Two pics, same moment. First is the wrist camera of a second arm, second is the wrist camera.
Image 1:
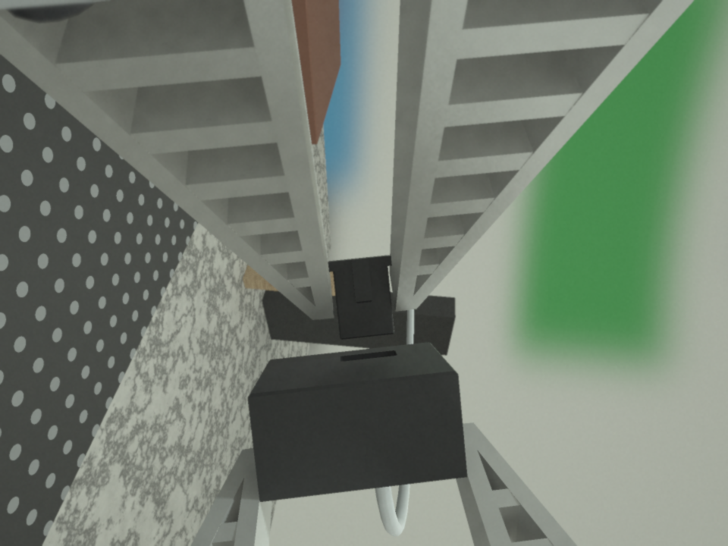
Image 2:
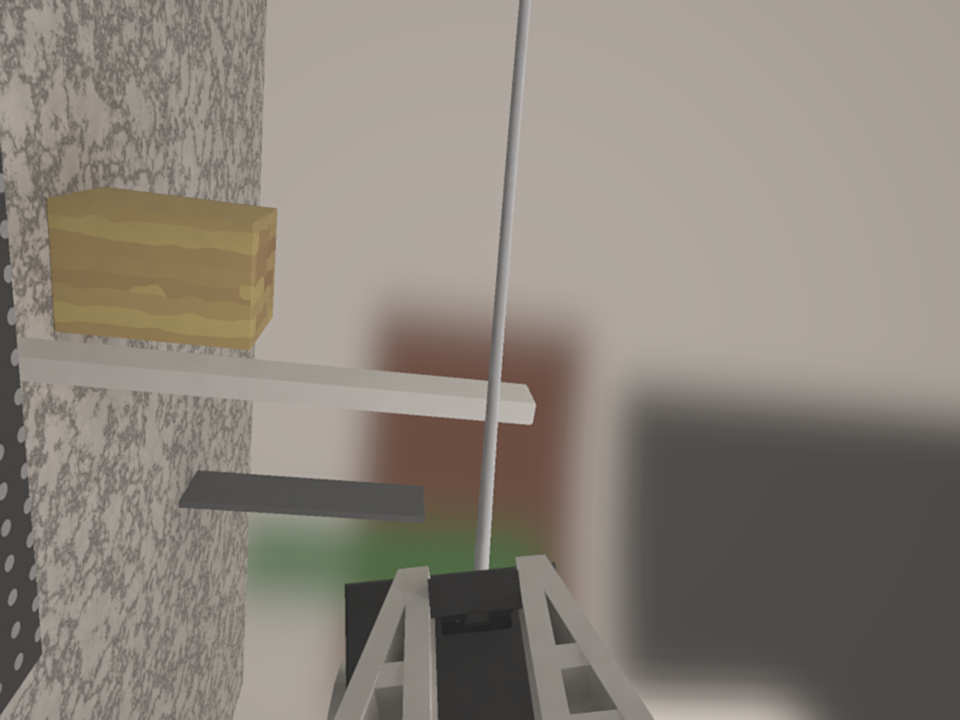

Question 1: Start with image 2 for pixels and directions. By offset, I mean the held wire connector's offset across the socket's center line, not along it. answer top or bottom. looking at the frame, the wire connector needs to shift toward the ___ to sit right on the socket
bottom

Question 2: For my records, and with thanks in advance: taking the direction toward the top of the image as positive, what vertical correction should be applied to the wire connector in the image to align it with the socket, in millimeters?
-2 mm
